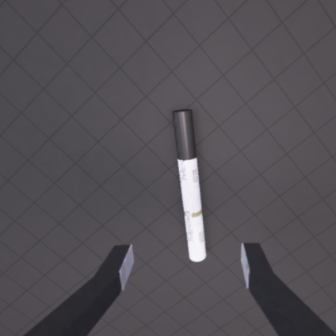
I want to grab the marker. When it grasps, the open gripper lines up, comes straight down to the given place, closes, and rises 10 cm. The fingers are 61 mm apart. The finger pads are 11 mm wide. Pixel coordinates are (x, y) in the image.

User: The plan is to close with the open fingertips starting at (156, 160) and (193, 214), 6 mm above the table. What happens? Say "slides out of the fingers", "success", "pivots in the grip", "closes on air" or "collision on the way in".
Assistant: collision on the way in
